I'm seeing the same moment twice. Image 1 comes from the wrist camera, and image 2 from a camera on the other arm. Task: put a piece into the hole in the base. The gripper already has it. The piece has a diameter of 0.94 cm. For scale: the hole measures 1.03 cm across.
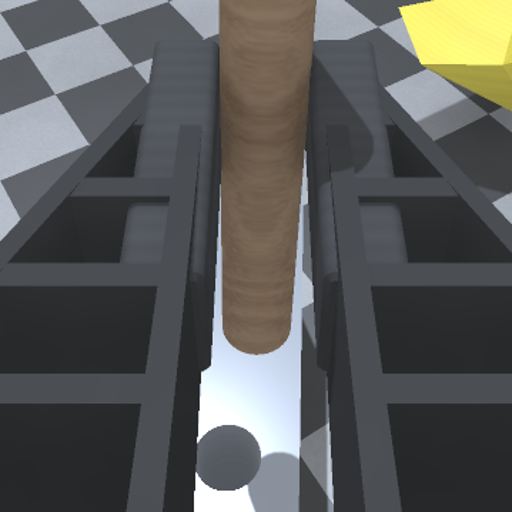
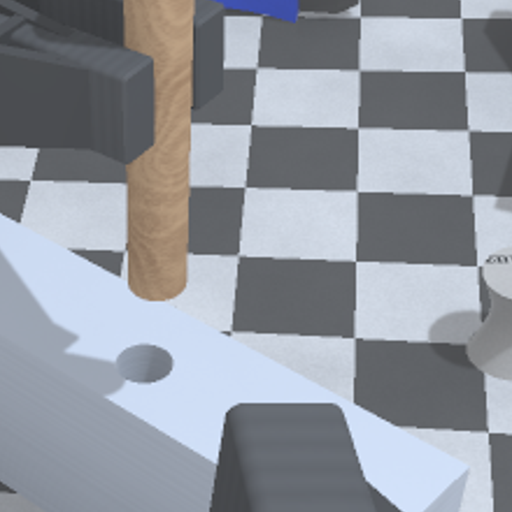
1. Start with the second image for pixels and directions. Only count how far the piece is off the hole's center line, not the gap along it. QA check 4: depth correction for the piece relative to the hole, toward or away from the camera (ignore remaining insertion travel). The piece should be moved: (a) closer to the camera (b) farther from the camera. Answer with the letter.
b

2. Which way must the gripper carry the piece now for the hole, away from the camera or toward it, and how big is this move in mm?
Away from the camera, 7.6 mm.

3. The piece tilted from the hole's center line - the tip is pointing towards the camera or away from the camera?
away

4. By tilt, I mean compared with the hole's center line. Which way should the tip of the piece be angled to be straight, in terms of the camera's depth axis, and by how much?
Toward the camera, 2°

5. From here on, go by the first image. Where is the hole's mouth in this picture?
(227, 457)

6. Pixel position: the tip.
(256, 324)

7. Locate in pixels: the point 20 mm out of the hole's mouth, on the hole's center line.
(221, 387)

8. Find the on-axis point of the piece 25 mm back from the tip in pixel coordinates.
(260, 198)

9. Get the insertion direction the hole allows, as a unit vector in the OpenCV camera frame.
[0.01, 0.76, 0.65]

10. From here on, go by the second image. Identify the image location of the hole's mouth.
(144, 363)

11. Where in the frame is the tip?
(157, 281)

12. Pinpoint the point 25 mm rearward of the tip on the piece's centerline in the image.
(158, 156)

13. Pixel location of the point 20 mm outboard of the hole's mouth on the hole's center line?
(144, 276)

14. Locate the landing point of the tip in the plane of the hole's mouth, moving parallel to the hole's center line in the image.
(156, 393)

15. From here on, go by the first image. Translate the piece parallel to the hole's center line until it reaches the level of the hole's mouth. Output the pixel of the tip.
(259, 417)

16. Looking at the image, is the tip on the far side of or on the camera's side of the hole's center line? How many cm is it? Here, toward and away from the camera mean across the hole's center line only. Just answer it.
far side, 0.60 cm
